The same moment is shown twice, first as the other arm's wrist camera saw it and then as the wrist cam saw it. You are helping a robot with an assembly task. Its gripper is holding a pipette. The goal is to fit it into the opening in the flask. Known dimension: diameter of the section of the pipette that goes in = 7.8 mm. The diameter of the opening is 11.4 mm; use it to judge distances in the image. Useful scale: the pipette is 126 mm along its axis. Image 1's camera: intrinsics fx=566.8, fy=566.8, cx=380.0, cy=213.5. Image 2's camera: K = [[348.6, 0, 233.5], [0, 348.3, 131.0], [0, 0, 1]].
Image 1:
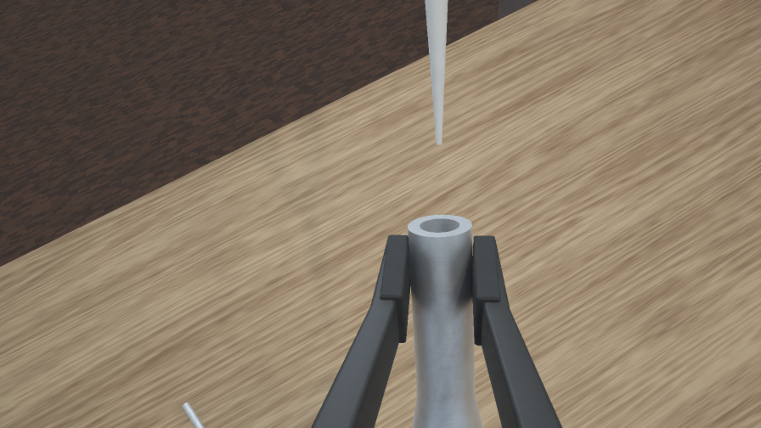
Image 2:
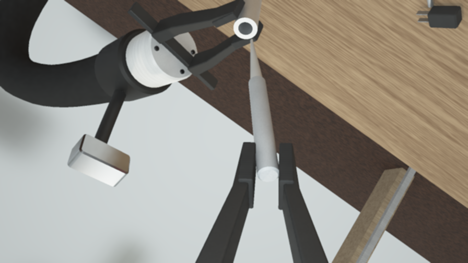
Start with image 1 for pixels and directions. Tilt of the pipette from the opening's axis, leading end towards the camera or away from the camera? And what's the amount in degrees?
Towards, 11°

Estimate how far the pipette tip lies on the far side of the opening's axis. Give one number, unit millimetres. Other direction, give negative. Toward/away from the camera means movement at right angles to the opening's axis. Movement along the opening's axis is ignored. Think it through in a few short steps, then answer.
Image 1: leading end at (439, 144), opening at (439, 225)
Image 2: leading end at (251, 39), opening at (245, 28)
Let g be the gap along the axis, d the offset away from image 1's camera, and s the offset to the right in image 1
s ≈ 0.7 mm
In image 1 it looks 23.0 mm out along the axis: 0.94 g + 0.35 d = 23.0
In image 2 it looks 6.7 mm out along the axis: 0.54 g - 0.64 d + 0.55 s = 6.7
Solving: g = 21.4 mm, d = 8.2 mm
Final answer: 8.2

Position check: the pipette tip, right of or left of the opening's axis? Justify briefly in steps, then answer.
Leading end at (439, 144), opening at (439, 225)
Gap along the axis ≈ 21.5 mm
Pushed straight in, it lands at (441, 215)
Its miss has a component of 2.5 px right
Scale that way ≈ 3.45 px/mm
Offset = 2.5 / 3.45 = 0.7 mm
Final answer: Right
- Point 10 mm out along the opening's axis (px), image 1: (438, 191)
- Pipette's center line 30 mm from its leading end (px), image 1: (437, 36)
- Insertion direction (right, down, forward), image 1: [0.07, 0.94, 0.32]
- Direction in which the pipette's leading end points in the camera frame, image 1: [0.03, 0.99, 0.15]
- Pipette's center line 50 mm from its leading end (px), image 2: (256, 79)
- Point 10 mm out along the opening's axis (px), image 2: (243, 36)
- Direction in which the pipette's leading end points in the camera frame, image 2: [-0.02, -0.68, 0.74]
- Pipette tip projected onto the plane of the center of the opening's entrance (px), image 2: (254, 23)
